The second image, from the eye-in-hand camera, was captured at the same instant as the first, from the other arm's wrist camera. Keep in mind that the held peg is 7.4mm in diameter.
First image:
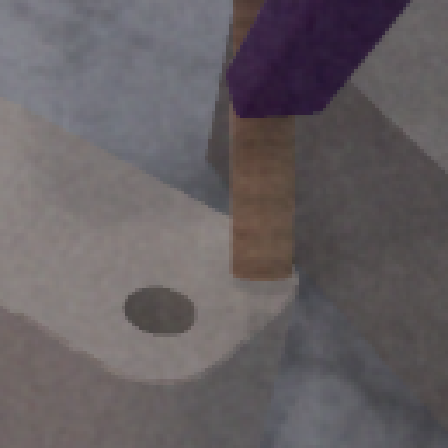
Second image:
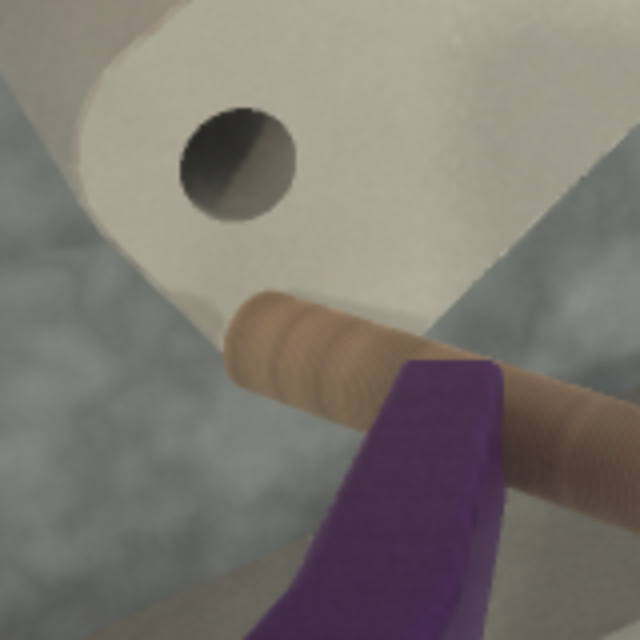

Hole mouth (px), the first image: (160, 310)
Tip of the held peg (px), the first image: (262, 273)
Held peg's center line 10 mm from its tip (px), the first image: (262, 191)
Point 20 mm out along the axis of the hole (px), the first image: (182, 179)
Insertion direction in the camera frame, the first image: [-0.05, 0.77, 0.64]
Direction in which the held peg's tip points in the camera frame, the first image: [0.03, 0.97, 0.23]
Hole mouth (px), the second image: (239, 165)
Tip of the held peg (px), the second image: (262, 339)
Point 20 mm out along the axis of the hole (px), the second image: (315, 244)
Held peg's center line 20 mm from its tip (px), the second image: (464, 409)
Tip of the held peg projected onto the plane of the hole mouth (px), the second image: (246, 318)
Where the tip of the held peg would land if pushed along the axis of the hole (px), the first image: (255, 301)
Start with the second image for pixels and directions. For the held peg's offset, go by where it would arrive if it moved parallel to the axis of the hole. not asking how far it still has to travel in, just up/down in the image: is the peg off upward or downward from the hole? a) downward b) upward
a
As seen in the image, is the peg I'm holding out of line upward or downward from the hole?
downward
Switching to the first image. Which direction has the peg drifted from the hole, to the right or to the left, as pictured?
It has drifted to the right.
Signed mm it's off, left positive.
-11.0 mm
